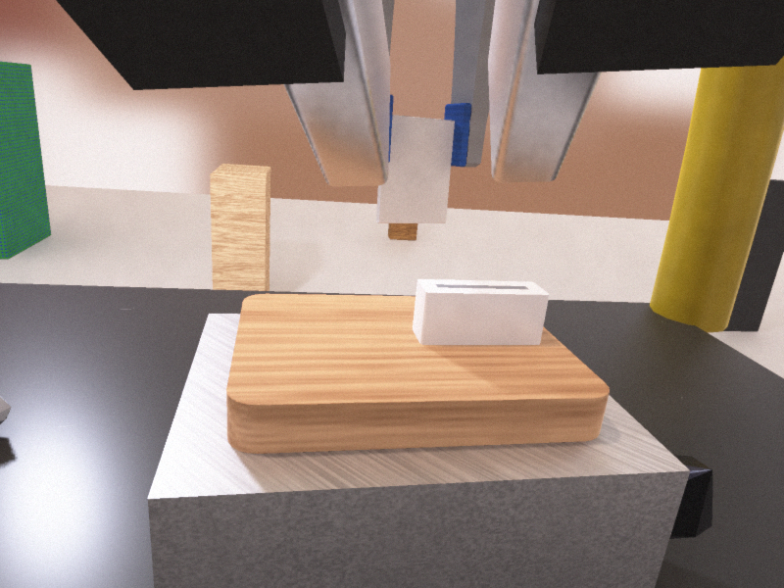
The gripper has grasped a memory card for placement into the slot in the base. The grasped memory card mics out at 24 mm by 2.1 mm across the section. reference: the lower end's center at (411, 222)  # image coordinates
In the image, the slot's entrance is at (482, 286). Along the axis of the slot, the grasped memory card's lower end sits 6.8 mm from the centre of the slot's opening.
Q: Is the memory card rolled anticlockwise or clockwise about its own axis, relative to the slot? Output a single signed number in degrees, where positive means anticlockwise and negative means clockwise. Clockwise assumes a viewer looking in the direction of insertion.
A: +16

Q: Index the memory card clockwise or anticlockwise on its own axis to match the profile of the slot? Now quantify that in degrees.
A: clockwise, 16°
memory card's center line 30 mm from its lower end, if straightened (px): (421, 124)
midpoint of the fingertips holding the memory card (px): (416, 163)

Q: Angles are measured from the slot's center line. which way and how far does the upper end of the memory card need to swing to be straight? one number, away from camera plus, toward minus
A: -4°
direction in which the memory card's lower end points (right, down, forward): [-0.06, 0.97, 0.25]
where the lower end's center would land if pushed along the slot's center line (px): (409, 243)

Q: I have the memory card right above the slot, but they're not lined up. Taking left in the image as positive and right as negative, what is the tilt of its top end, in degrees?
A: 2°

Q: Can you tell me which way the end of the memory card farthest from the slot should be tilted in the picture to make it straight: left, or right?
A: Right

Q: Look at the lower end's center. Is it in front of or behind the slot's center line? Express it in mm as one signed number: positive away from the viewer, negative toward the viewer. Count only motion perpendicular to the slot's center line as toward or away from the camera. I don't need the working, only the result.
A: +37.3

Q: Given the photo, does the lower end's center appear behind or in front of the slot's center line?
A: behind
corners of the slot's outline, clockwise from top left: (435, 284), (525, 286), (529, 289), (437, 287)

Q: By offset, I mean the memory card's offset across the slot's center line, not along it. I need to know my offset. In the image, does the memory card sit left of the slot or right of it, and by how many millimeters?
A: Left of it, 21.9 mm

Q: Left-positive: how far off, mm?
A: 21.9 mm
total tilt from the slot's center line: 5°
